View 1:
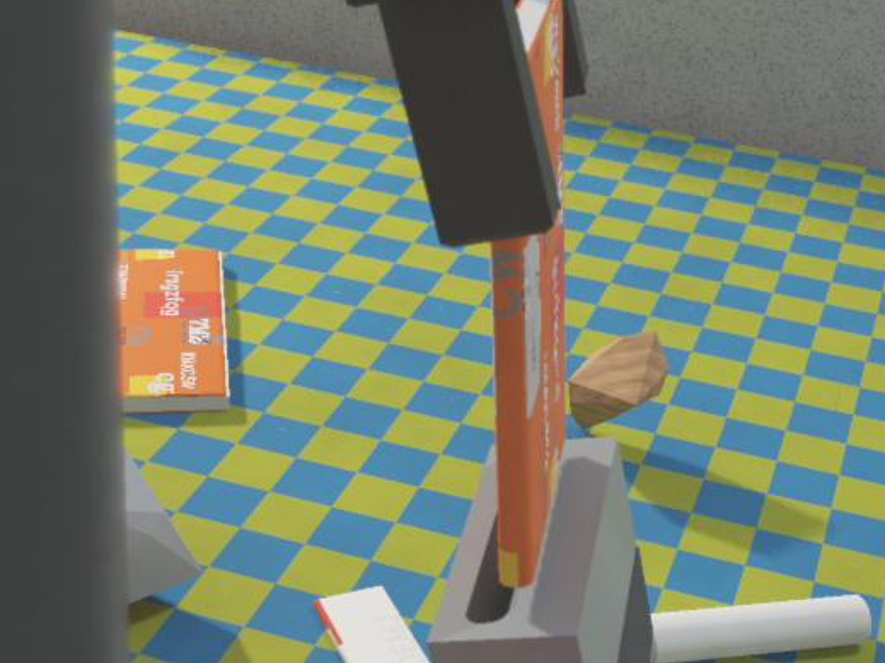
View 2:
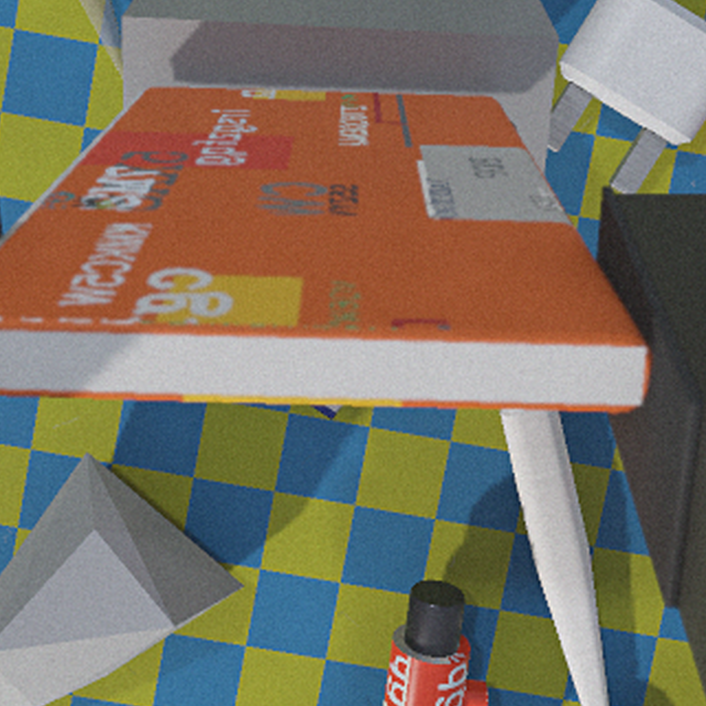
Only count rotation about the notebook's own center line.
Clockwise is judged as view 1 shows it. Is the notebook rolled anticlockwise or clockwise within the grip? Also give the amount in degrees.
Clockwise, 2 degrees

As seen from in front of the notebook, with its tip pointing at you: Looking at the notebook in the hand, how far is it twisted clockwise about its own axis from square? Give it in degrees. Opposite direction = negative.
-2

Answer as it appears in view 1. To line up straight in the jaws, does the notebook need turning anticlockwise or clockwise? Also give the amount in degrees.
Anticlockwise, 2 degrees

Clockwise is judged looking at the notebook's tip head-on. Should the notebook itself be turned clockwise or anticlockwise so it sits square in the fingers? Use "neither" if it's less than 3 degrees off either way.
neither
